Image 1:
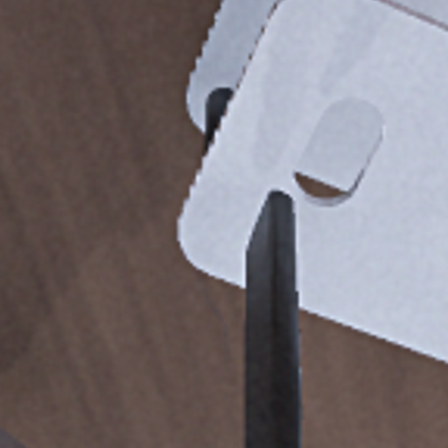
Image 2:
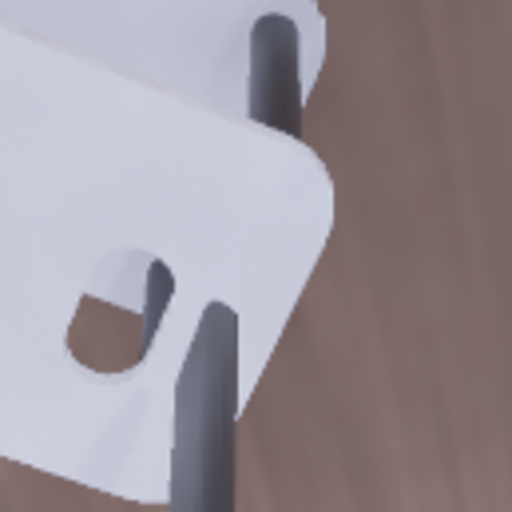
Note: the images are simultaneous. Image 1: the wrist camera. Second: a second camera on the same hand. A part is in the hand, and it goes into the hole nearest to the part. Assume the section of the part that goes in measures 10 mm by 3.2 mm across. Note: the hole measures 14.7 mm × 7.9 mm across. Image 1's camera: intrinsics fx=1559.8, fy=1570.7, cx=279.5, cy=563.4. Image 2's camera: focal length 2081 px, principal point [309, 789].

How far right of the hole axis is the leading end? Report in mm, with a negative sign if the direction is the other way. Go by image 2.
8.0
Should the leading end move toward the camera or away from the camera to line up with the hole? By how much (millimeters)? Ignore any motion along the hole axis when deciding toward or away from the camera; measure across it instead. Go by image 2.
away, 4.2 mm
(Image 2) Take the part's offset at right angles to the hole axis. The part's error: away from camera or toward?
Toward the camera.
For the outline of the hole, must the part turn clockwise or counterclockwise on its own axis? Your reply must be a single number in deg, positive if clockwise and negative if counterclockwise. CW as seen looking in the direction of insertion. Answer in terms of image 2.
3
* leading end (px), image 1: [269, 211]
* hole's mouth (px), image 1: [338, 153]
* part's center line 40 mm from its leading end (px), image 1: [272, 424]
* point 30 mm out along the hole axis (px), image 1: [350, 295]
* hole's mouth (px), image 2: [119, 318]
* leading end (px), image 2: [207, 329]
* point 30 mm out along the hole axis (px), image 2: [99, 509]
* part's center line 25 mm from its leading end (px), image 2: [201, 493]
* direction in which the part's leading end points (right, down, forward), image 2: [-0.01, -0.68, 0.73]
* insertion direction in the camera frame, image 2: [-0.01, -0.68, 0.73]
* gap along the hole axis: 7.5 mm
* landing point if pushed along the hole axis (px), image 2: [209, 285]
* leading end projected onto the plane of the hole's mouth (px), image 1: [268, 178]
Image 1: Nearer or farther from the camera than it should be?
farther
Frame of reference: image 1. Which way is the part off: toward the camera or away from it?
Away from the camera, 2.8 mm.
